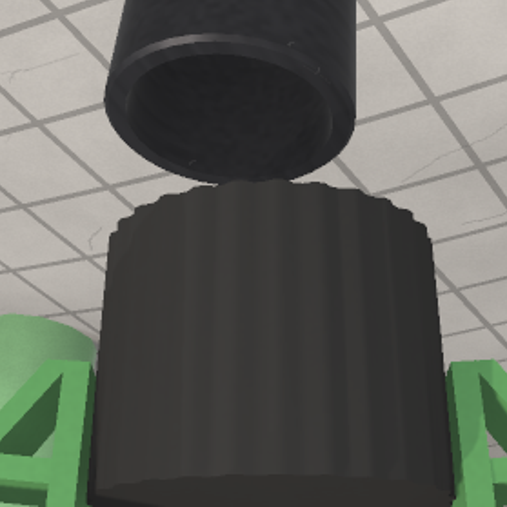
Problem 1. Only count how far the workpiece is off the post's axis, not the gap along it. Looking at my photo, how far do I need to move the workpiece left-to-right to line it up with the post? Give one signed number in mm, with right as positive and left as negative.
-5 mm
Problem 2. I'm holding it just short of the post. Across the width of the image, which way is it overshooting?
To the right.
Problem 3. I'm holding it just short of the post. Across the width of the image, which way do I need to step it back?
To the left.
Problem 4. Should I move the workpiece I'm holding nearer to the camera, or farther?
I should move it nearer.
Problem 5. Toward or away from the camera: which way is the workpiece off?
Away from the camera
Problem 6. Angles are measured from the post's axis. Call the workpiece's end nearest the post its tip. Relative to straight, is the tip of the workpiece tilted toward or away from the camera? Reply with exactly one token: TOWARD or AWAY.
TOWARD
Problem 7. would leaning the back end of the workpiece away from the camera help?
no
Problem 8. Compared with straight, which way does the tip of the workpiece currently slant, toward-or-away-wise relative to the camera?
Toward the camera
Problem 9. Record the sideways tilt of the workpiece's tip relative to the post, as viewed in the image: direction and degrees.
Left, 4°
